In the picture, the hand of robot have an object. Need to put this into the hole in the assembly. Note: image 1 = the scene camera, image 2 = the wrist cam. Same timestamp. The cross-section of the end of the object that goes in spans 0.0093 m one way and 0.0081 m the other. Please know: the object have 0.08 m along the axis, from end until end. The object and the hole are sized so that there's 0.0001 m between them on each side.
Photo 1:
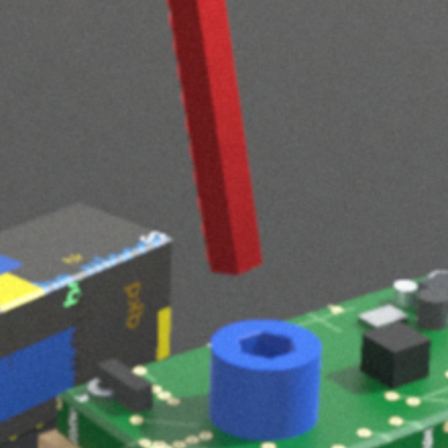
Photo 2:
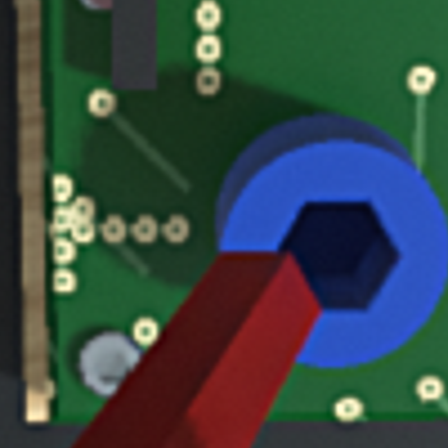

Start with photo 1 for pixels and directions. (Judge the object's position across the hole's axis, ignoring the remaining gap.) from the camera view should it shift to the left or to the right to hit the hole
to the right

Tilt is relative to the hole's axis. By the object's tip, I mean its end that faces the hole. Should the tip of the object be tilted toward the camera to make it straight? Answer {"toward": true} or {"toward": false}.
{"toward": true}

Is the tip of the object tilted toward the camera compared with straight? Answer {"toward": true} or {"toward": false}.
{"toward": false}

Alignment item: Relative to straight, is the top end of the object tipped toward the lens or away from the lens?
The top end is tipped 7° toward the lens.

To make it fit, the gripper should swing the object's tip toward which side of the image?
Left

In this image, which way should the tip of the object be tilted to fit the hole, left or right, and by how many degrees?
Left, 9 degrees

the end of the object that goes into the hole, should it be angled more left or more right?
left

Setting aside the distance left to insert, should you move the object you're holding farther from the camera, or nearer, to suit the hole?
Farther

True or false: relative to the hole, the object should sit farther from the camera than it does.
True

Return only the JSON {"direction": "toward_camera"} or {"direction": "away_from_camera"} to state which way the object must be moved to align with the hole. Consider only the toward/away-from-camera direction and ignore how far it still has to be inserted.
{"direction": "away_from_camera"}
